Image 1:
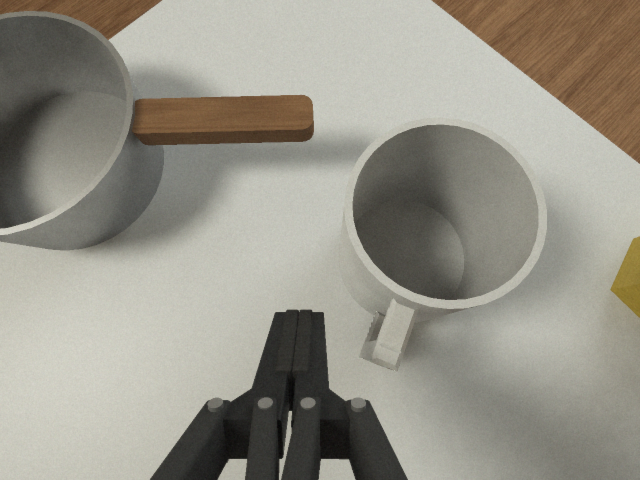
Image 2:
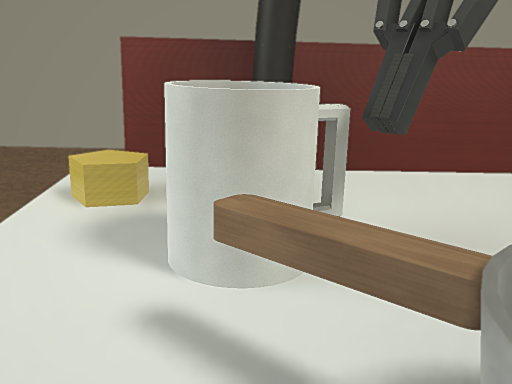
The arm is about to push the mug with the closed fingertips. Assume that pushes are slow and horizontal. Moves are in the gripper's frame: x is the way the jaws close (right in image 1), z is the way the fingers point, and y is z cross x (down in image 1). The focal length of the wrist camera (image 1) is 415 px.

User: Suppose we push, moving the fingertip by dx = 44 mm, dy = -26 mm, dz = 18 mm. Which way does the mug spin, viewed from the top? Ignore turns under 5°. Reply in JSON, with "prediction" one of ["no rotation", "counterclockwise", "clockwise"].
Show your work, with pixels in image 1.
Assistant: The push goes from (299, 327) to (395, 257).
In image 1, it goes mostly right.
The center of mass is at (412, 251). Projected to the push's height, it's at (429, 232).
The push's line passes through the center of mass.
Pushing right, through the center of mass, slides it with almost no turn.
Answer: {"prediction": "no rotation"}

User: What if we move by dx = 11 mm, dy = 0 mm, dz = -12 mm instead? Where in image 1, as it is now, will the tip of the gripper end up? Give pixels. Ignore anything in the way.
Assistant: (325, 343)

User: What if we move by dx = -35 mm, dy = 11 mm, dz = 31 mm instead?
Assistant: (237, 314)

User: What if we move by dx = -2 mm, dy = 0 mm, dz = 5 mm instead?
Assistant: (296, 321)

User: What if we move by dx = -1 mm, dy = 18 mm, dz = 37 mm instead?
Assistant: (302, 320)
